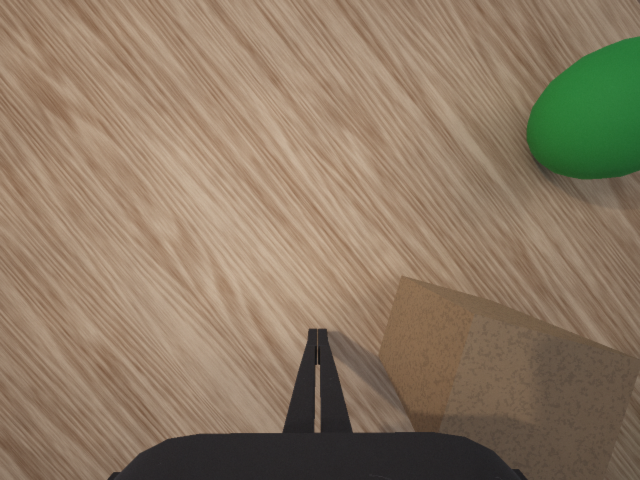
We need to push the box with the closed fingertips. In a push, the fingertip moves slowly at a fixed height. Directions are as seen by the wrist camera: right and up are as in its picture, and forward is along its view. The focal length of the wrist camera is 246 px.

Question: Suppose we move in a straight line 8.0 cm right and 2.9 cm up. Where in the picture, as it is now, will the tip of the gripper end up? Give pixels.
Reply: (439, 293)

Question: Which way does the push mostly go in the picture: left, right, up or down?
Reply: right

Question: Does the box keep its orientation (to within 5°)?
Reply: No
